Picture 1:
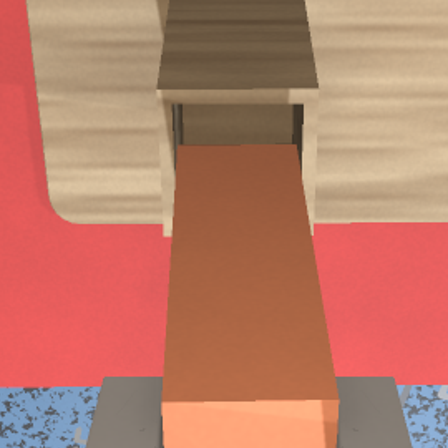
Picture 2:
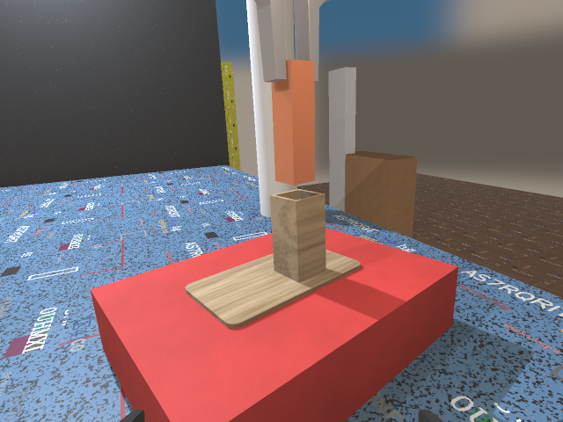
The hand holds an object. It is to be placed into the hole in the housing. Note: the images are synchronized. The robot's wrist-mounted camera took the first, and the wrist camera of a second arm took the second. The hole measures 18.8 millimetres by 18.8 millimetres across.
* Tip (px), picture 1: (237, 200)
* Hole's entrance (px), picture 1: (238, 165)
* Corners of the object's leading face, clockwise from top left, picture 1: (177, 145), (296, 144), (293, 252), (181, 253)
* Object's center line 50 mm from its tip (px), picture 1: (246, 391)
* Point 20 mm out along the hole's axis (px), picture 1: (238, 228)
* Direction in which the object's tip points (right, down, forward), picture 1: [-0.03, -0.59, 0.81]
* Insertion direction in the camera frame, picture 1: [-0.01, -0.62, 0.79]
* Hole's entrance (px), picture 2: (297, 194)
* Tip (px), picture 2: (295, 180)
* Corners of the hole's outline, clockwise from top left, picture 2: (274, 195), (298, 189), (320, 194), (296, 200)
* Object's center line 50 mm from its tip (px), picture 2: (293, 90)
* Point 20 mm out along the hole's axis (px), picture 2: (296, 160)
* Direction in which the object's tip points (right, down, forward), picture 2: [0.03, 0.95, 0.31]
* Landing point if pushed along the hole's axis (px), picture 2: (295, 194)
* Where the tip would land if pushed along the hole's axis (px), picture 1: (237, 176)
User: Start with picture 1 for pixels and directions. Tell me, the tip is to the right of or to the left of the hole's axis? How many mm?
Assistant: Left, 0.2 mm
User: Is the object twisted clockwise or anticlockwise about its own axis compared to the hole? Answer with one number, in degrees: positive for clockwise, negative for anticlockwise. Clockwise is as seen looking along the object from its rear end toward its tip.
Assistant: 0
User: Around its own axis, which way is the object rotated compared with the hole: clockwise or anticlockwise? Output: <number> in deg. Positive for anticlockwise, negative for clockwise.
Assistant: 0
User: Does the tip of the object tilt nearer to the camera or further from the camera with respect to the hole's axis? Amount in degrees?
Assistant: Further, 2 deg
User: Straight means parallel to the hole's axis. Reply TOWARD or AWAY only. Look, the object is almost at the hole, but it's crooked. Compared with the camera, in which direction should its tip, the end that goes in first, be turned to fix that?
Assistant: TOWARD
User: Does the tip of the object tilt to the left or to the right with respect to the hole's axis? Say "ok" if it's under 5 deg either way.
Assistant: ok
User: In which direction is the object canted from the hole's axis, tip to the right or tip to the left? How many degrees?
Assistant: Left, 1 deg
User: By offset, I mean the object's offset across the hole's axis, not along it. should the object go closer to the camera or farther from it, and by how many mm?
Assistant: closer to the camera, 1.7 mm
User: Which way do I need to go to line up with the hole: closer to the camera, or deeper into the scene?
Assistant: Closer to the camera.
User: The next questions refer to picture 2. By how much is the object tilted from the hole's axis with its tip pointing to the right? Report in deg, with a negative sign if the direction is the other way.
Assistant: -1
